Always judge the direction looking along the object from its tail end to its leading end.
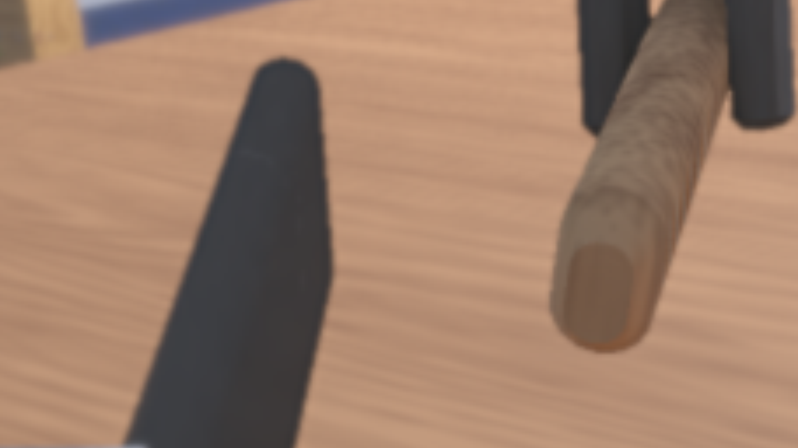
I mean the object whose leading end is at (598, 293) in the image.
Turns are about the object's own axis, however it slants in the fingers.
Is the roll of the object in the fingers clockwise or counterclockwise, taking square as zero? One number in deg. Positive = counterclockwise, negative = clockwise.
15

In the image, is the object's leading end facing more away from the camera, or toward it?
Toward
